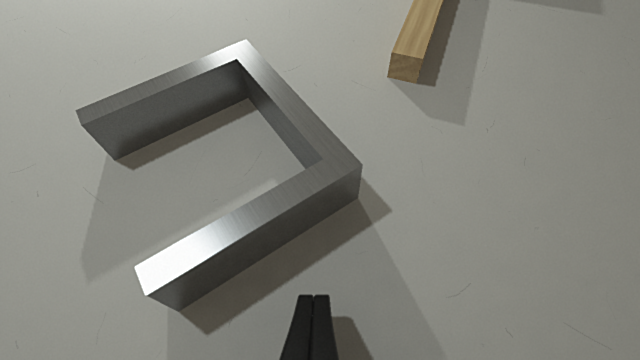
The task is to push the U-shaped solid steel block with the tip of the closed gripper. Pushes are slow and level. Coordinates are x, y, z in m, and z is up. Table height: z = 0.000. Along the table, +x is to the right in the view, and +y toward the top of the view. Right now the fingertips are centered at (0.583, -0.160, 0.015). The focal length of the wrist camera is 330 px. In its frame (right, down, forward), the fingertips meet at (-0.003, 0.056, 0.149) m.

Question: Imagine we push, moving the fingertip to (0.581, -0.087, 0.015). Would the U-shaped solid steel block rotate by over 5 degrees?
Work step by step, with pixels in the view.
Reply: The push goes from (314, 304) to (311, 170).
In the view, it goes mostly up.
The center of mass is at (240, 142).
The push's line passes right of the center of mass.
Pushing up, right of the center of mass, turns it counterclockwise.
Answer: Yes.

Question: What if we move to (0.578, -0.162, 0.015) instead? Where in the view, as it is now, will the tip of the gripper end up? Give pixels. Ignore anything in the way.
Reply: (303, 309)

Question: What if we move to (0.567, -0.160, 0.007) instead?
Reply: (280, 308)
